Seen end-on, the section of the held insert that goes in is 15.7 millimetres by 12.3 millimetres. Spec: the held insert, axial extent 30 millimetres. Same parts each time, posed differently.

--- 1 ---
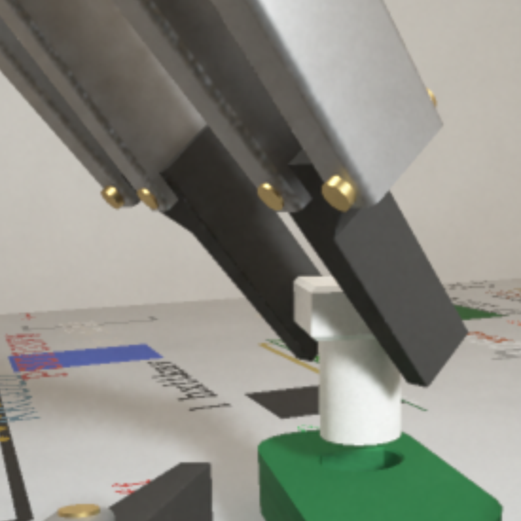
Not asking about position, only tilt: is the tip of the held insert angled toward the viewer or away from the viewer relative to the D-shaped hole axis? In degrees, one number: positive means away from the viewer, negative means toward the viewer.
-1

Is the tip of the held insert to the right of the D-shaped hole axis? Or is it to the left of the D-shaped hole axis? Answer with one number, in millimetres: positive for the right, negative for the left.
0.1

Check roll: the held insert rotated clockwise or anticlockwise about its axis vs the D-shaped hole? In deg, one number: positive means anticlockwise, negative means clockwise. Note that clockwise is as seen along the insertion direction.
-5

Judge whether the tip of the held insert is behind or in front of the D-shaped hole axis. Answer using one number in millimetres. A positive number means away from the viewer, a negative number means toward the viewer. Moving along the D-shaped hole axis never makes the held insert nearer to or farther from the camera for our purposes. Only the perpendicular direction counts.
-2.8
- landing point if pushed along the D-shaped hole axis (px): (360, 461)
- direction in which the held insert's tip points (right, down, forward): [0.01, 0.98, 0.21]

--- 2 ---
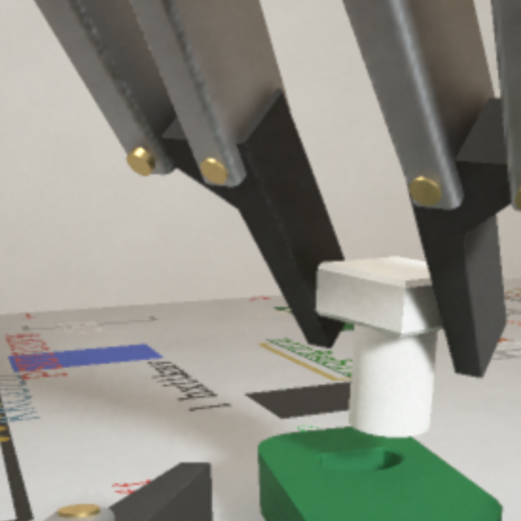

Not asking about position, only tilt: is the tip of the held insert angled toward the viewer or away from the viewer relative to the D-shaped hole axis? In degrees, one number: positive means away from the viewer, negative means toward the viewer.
4

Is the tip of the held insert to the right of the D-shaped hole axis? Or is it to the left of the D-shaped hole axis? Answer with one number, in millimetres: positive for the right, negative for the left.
5.6

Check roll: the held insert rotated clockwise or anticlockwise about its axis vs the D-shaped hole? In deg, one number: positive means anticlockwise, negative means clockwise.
28

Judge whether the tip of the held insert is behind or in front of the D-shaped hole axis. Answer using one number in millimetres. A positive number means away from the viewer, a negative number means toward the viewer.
-4.9
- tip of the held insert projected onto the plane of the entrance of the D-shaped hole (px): (388, 464)
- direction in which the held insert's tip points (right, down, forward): [-0.06, 0.96, 0.29]

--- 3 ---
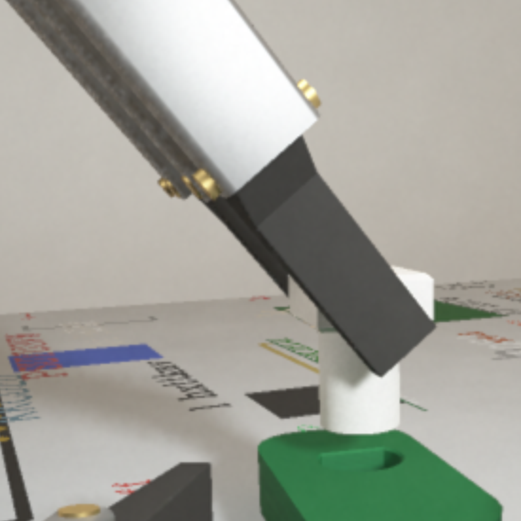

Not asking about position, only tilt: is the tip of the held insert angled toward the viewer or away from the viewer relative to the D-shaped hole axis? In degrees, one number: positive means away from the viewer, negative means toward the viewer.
0

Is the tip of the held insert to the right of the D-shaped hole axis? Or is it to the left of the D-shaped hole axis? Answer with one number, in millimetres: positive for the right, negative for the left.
0.0

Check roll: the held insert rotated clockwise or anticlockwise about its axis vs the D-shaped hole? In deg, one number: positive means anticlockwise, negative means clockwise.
0

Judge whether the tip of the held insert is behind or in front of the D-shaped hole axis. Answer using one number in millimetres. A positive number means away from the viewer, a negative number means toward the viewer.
0.0
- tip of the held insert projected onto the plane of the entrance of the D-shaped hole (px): (360, 457)
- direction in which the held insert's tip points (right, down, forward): [0.02, 0.97, 0.23]

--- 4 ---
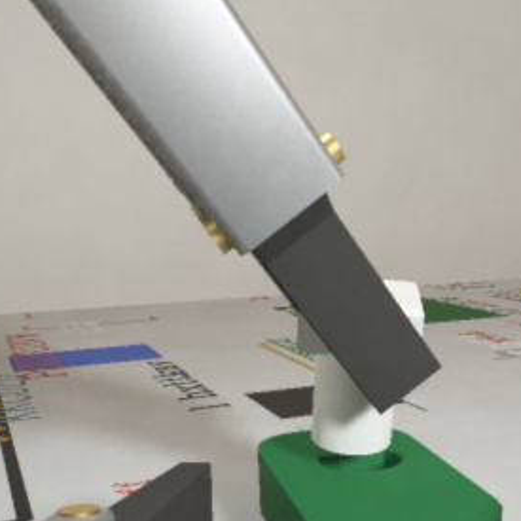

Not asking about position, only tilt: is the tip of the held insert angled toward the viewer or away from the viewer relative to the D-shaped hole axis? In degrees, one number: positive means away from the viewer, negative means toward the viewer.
8

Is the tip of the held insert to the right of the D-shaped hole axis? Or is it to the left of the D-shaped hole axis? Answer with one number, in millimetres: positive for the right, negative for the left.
-1.8

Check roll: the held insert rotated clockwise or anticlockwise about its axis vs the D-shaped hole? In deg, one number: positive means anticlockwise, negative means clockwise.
-18

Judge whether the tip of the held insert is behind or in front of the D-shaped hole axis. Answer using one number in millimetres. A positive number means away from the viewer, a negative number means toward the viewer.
-0.6
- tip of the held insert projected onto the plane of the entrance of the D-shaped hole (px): (351, 458)
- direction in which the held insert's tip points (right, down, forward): [-0.07, 0.93, 0.35]

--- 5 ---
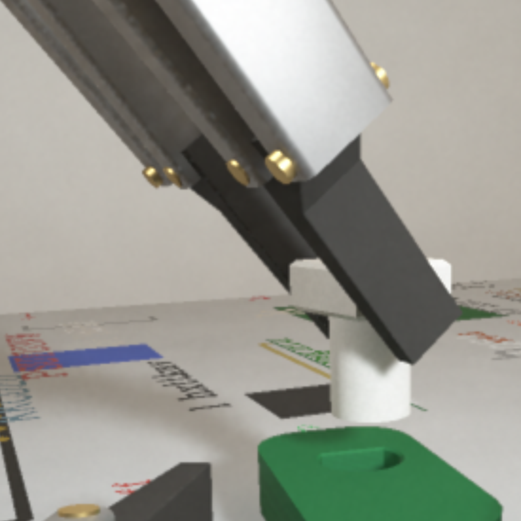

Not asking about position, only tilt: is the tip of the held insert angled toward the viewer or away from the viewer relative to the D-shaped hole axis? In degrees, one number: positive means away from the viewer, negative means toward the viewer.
0

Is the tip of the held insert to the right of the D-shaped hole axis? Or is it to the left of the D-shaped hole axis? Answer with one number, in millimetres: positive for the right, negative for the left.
2.2

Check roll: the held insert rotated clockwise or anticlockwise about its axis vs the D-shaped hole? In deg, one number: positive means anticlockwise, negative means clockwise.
18

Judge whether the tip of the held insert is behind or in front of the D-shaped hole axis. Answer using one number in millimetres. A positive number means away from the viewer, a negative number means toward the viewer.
0.8
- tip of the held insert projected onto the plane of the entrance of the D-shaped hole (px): (371, 456)
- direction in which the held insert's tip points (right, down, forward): [0.02, 0.97, 0.23]

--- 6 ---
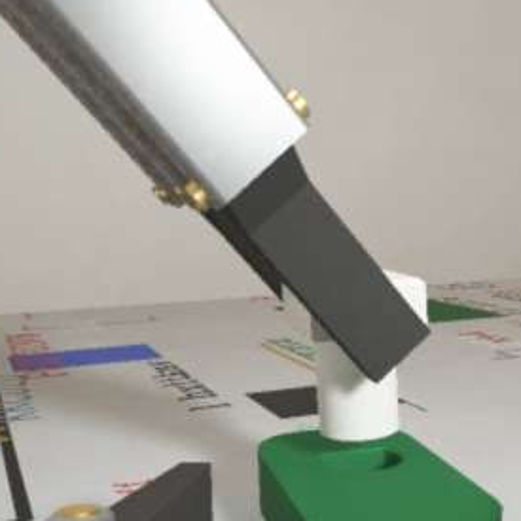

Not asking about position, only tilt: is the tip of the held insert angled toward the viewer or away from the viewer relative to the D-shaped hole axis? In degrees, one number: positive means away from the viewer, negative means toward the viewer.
1

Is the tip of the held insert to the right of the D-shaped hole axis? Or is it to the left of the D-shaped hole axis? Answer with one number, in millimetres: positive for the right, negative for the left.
-0.1

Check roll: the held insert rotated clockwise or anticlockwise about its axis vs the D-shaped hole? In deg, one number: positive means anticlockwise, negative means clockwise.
0

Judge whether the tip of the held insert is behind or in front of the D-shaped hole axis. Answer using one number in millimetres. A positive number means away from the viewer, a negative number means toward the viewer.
0.4
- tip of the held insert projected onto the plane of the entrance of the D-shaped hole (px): (359, 457)
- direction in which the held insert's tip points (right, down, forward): [0.06, 0.97, 0.24]

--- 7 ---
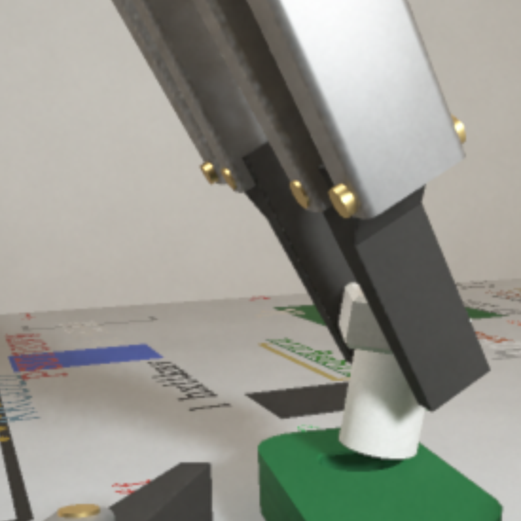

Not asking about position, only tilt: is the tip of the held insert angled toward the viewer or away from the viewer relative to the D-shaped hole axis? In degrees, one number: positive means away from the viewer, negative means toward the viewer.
0

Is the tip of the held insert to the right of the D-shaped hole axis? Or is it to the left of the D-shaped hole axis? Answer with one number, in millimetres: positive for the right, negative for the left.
3.5

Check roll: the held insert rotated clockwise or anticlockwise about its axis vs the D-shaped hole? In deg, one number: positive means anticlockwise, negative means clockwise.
-13

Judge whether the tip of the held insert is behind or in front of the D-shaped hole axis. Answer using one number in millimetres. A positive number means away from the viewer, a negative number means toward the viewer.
0.3
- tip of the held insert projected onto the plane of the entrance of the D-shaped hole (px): (377, 456)
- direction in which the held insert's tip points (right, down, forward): [-0.17, 0.96, 0.22]

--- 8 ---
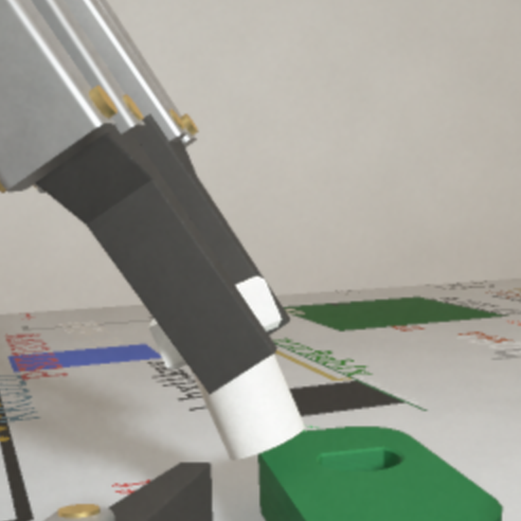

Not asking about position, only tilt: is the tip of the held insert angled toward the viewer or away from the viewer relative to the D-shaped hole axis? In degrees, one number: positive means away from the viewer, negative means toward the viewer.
-5

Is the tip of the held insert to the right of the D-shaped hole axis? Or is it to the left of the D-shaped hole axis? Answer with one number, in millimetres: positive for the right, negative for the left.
-18.2

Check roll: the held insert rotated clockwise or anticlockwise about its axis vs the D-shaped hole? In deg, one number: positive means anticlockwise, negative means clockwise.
-6

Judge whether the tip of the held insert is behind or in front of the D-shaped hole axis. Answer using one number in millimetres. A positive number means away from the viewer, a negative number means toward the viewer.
-3.4
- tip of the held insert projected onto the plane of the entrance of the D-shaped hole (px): (268, 465)
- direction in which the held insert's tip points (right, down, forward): [0.38, 0.91, 0.14]
